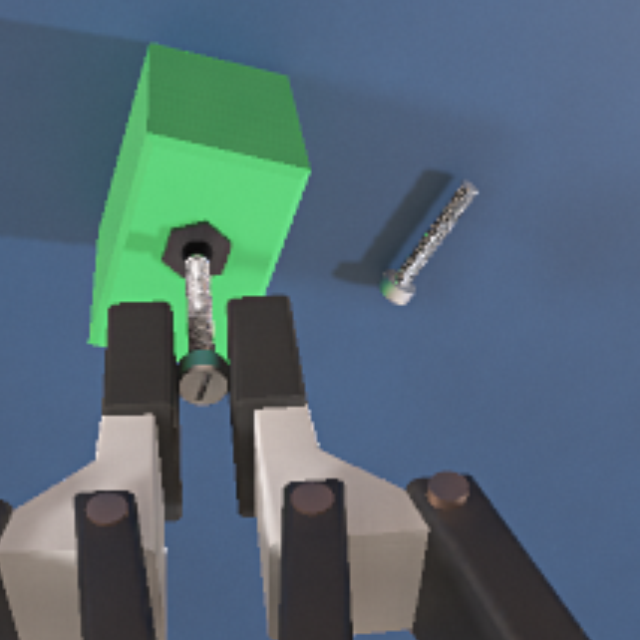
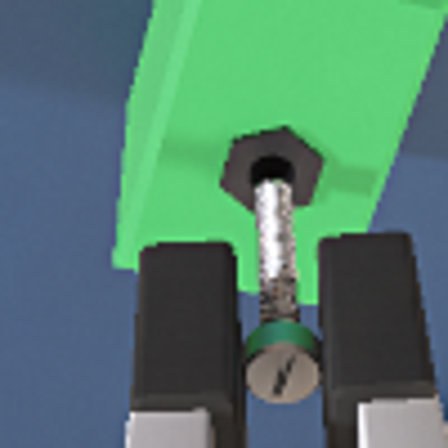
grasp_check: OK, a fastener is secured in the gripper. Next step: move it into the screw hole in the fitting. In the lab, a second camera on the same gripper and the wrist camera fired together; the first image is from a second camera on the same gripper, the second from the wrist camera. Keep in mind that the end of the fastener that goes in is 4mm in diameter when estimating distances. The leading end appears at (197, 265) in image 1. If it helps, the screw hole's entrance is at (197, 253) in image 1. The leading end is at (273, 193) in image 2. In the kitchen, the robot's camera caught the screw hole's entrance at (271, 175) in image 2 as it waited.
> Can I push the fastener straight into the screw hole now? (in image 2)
Yes. It's lined up and straight, so guide it straight in.
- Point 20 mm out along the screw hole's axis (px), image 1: (200, 328)
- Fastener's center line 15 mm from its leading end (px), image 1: (200, 321)
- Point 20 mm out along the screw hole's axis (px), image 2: (277, 288)
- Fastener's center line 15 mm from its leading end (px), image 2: (277, 278)
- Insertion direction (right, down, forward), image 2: [-0.05, -0.49, 0.87]
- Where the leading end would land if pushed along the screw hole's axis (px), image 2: (272, 175)
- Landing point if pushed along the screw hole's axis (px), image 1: (196, 253)

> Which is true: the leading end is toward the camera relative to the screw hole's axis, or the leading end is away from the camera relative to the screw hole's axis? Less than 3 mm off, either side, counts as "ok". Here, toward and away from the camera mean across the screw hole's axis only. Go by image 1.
ok

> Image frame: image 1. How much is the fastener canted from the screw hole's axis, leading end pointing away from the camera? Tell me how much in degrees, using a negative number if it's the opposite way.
0
